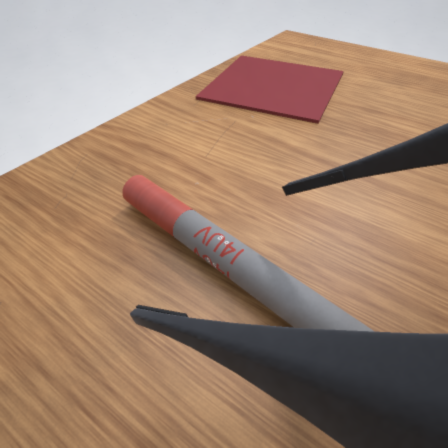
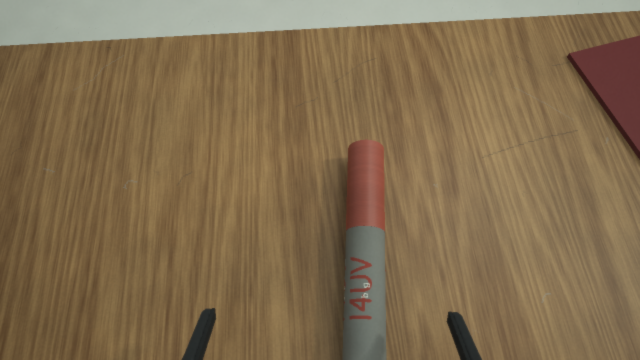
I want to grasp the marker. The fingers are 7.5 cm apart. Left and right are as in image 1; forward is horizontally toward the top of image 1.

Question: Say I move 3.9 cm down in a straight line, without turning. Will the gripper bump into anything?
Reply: Yes.
